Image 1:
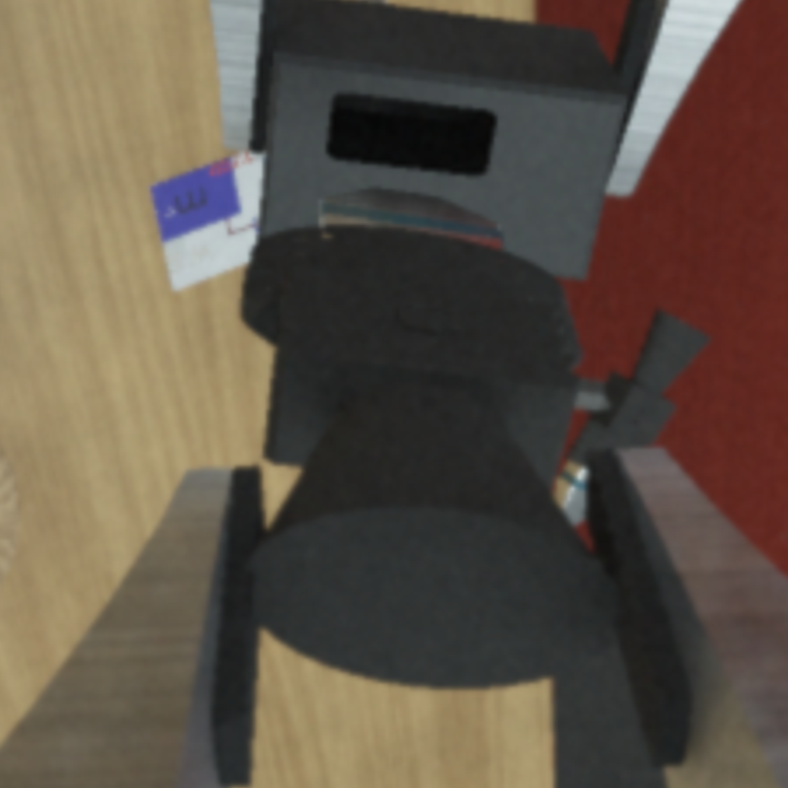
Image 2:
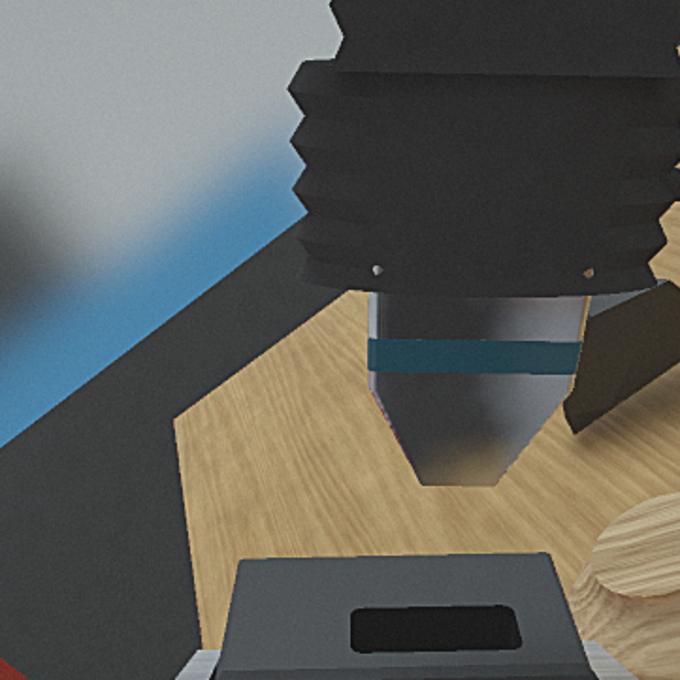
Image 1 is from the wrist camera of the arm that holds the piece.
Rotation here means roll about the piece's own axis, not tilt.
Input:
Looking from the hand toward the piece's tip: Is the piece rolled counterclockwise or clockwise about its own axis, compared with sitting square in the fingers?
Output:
Clockwise

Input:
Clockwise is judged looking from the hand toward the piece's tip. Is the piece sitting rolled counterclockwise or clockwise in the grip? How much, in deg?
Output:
Clockwise, 11°

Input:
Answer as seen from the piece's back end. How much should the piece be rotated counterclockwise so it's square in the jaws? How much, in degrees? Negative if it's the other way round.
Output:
11

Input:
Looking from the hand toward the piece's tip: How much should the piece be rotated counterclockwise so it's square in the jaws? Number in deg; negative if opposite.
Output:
11
